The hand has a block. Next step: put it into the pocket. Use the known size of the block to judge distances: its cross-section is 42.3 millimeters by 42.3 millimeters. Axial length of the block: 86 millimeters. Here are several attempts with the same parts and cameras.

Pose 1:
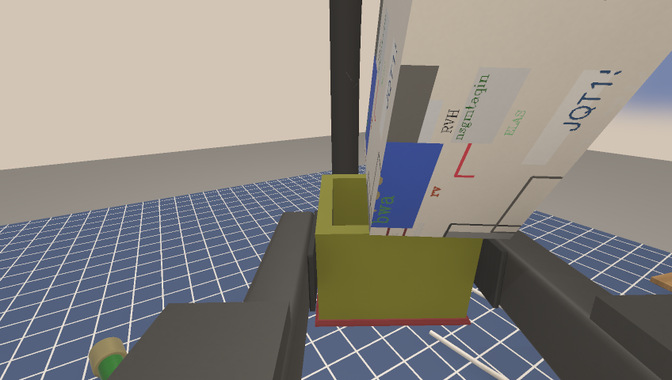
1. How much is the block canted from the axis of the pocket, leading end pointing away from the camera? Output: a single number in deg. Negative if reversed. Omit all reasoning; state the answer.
24
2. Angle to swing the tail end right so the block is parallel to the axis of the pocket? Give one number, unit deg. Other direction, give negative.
-7
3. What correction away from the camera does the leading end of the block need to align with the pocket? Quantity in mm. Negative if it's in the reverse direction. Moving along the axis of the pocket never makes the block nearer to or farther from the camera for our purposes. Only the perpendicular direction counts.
8
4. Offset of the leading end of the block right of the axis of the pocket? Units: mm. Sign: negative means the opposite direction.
14
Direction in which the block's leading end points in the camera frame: [-0.02, 0.66, 0.75]

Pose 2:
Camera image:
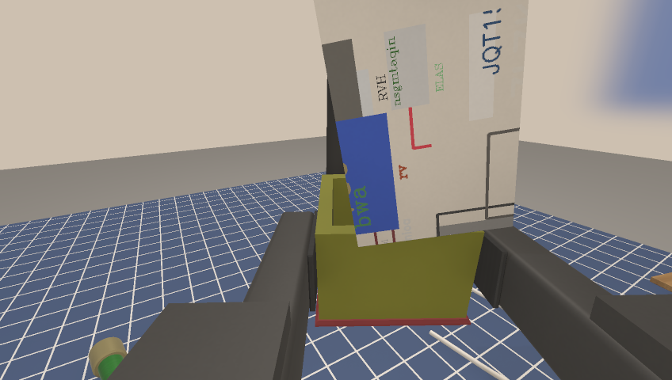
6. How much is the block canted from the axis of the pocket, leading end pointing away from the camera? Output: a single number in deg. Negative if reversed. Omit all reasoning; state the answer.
2
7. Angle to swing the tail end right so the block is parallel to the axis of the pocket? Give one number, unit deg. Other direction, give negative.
9
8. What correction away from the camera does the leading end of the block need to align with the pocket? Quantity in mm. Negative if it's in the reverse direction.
13
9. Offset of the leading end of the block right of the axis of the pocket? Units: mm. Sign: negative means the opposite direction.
11
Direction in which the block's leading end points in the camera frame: [0.18, 0.90, 0.40]

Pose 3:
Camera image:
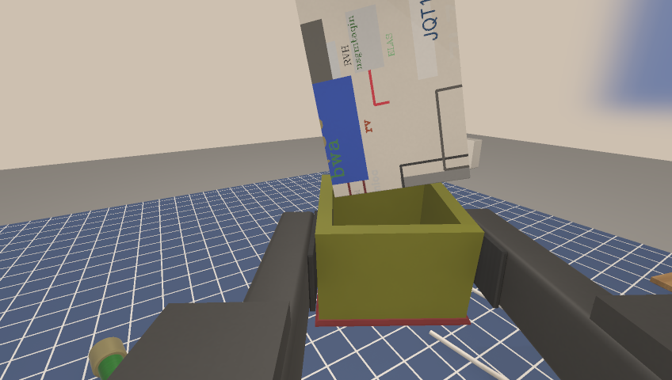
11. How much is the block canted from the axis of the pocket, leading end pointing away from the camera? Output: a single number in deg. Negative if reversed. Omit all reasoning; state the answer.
-8
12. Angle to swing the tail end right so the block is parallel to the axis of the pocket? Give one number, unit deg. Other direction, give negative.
12
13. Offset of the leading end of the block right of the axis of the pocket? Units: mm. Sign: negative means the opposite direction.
4
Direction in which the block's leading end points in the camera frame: [0.19, 0.95, 0.23]

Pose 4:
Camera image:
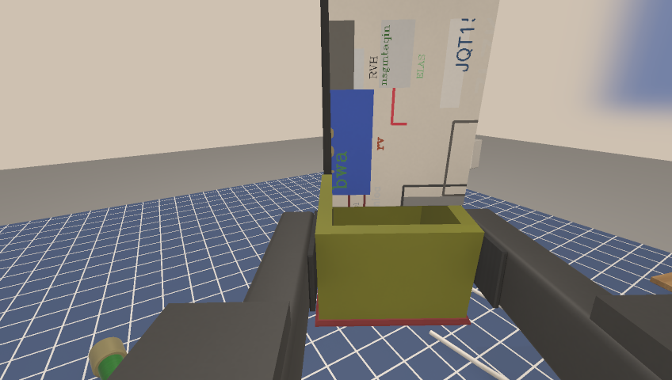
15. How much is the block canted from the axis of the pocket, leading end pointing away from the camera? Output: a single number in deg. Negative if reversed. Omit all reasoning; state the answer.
0
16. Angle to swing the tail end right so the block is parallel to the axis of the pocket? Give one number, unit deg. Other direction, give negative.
0
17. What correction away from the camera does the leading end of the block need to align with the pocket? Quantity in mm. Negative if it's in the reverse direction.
0
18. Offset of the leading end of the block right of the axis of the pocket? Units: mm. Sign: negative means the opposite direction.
0
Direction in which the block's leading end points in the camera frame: [0.01, 0.92, 0.40]

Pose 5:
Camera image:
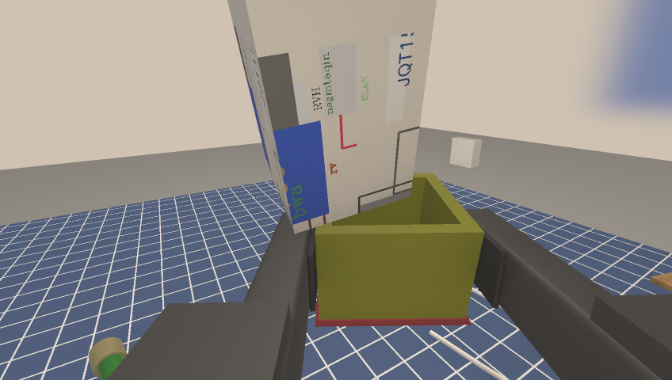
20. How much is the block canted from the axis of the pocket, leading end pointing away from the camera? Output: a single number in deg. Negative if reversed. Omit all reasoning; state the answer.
16
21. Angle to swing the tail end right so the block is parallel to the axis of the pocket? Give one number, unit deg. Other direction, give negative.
1
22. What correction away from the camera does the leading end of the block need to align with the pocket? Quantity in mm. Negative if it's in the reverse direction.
2
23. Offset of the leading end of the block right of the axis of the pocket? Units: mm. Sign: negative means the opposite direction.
-21
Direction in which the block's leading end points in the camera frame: [0.06, 0.78, 0.63]

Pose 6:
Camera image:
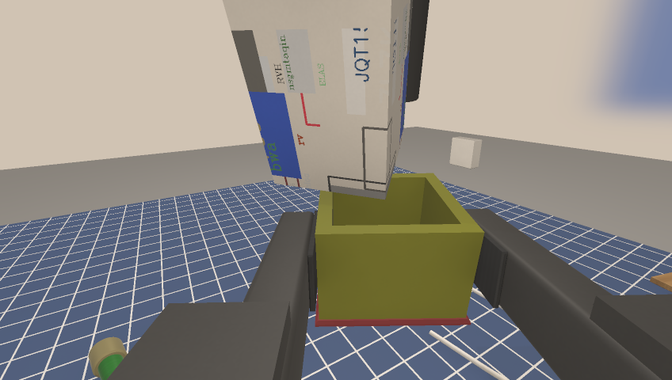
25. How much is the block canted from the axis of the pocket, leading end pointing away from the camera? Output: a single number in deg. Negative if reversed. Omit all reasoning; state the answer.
17
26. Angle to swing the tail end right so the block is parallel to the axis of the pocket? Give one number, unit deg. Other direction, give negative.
3
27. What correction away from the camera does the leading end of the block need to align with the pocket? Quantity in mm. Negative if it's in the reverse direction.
-8
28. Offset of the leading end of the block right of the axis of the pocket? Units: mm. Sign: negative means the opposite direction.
-18
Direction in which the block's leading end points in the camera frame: [0.08, 0.76, 0.65]

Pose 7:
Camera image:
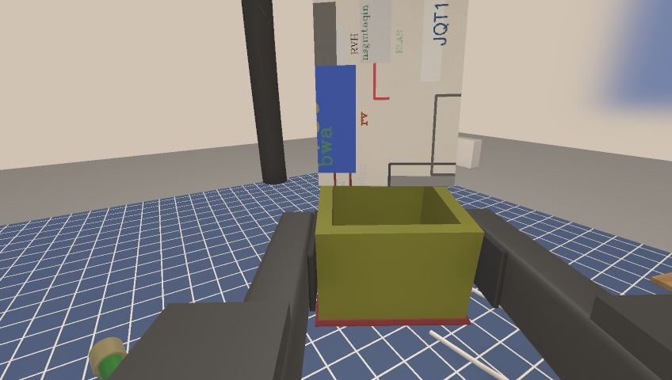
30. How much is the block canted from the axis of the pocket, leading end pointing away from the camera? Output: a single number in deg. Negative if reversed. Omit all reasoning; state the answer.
-10
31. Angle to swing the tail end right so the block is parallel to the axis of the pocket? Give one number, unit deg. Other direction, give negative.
2
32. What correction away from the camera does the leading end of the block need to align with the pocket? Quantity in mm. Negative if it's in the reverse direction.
0
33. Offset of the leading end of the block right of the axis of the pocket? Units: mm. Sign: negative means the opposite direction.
-2
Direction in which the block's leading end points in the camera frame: [0.02, 0.97, 0.23]

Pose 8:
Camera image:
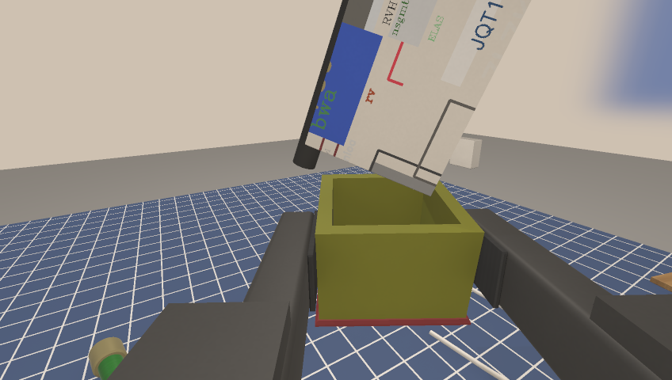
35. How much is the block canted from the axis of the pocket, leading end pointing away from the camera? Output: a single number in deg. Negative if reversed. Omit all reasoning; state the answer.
-3
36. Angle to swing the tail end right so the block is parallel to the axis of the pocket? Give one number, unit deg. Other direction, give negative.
-19
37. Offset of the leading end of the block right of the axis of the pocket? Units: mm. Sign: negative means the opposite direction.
-5
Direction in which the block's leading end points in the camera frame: [-0.32, 0.87, 0.38]
